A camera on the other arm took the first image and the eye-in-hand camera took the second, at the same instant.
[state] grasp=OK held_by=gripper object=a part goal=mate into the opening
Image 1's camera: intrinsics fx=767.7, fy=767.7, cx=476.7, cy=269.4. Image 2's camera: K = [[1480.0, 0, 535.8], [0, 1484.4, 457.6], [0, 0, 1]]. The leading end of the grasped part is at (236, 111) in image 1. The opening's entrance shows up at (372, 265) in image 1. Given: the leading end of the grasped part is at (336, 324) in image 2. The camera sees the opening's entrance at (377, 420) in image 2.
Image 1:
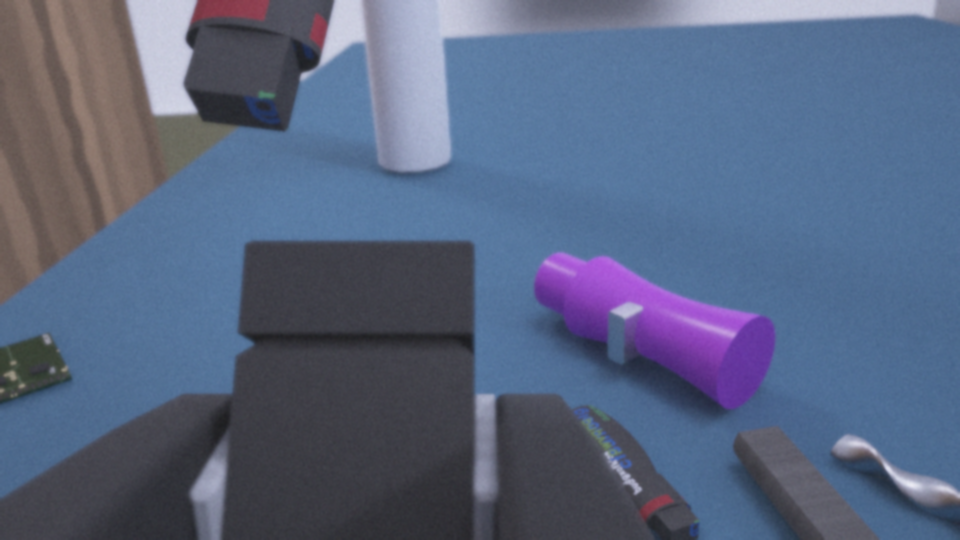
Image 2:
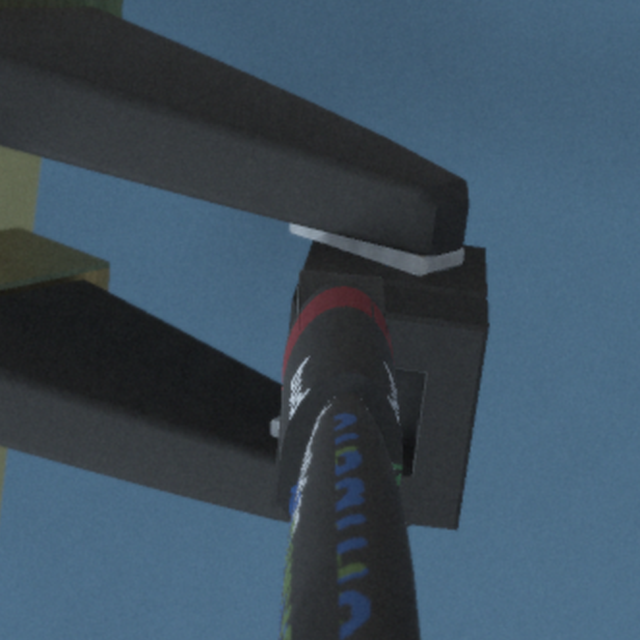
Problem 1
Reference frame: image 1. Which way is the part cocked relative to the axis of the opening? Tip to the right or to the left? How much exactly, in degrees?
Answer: Left, 8°
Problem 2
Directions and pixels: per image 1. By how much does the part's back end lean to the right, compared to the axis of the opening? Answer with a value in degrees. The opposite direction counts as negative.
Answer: 8
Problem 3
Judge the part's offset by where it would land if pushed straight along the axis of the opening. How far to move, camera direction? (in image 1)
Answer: 1 mm away from the camera.
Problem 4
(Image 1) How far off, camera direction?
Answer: 1 mm too close to the camera.
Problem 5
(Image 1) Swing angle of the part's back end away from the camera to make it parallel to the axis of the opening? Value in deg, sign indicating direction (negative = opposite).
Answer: -4
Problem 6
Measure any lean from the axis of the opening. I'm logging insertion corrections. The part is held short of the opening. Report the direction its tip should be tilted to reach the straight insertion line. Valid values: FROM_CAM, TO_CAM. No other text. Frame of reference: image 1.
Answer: FROM_CAM
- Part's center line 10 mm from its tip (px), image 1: (261, 21)
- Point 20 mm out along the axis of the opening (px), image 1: (380, 67)
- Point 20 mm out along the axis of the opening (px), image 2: (362, 529)
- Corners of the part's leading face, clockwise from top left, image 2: (301, 270), (379, 276), (369, 376), (293, 371)
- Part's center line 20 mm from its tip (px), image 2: (341, 474)
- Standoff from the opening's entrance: 13 mm
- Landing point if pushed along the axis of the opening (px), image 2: (349, 270)
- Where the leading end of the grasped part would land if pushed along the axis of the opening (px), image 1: (223, 254)
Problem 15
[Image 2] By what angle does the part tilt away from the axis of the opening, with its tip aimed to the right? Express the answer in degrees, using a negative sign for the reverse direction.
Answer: -7
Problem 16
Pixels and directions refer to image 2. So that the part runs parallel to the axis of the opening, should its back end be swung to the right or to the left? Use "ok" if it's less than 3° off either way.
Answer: Left
